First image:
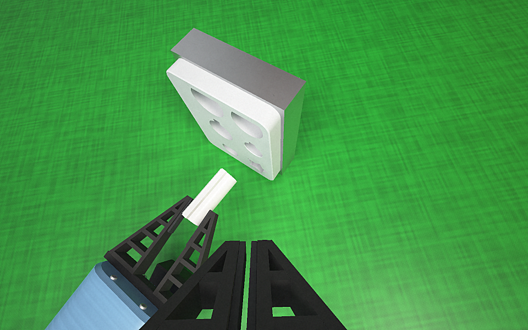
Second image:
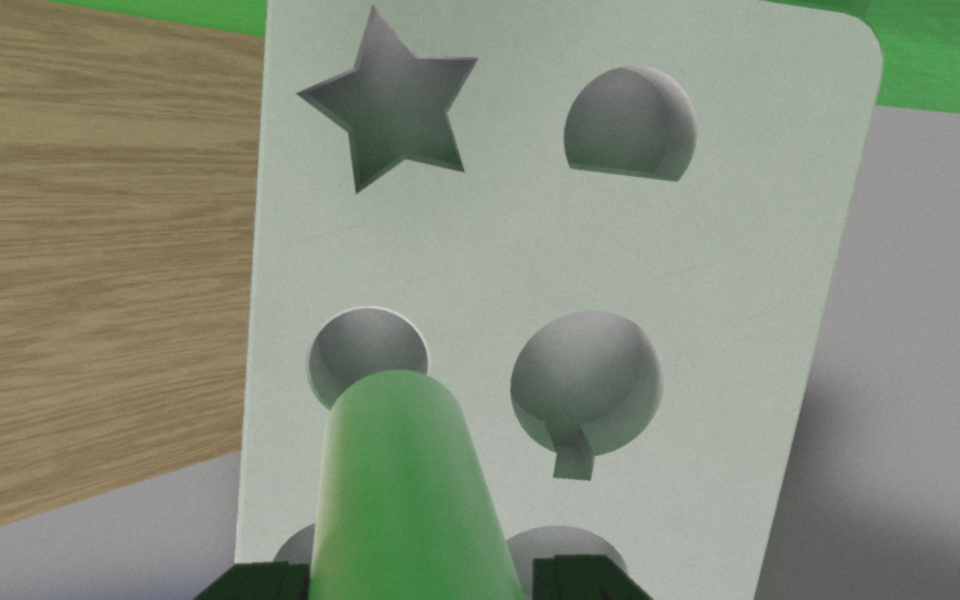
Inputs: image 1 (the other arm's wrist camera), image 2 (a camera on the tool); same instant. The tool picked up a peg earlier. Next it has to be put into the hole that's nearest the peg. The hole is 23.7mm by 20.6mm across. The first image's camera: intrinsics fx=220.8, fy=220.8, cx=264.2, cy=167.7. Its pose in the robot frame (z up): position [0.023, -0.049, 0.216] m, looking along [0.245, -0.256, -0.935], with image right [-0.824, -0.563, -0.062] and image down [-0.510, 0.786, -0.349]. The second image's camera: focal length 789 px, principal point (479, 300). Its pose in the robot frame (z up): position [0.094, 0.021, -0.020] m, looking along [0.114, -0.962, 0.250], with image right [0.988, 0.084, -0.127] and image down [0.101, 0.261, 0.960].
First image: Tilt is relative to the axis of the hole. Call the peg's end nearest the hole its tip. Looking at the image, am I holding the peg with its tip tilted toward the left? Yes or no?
No
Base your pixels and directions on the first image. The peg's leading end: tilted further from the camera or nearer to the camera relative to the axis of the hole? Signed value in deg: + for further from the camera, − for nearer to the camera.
-2
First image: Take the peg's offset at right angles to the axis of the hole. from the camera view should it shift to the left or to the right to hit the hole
to the right
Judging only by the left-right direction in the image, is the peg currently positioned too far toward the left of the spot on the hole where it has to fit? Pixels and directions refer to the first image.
Yes
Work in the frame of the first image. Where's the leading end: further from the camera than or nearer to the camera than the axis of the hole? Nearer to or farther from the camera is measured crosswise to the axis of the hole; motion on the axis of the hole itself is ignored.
further
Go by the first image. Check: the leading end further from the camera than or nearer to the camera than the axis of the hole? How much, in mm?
further, 3.8 mm
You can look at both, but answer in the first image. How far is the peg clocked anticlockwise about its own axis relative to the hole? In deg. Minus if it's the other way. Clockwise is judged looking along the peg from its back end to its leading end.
8
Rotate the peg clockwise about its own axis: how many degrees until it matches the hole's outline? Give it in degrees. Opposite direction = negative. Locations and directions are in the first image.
8
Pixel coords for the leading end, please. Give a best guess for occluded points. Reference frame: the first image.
(228, 175)
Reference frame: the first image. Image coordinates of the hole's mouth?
(253, 150)
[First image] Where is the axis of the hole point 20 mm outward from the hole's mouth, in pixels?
(240, 166)
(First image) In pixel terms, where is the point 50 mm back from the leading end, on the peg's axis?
(191, 219)
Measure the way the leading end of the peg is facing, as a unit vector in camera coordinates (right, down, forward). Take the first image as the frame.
[0.61, -0.76, 0.23]
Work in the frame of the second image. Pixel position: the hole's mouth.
(368, 366)
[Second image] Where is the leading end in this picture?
(396, 436)
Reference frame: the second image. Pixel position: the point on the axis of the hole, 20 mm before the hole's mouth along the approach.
(362, 411)
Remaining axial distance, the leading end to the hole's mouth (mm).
32.3 mm
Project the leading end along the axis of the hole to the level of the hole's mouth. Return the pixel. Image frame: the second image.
(399, 357)
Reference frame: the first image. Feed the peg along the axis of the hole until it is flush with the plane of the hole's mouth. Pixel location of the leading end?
(249, 148)
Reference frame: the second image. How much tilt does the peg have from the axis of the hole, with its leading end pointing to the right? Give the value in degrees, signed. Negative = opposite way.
-4
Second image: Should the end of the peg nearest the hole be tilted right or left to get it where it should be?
right
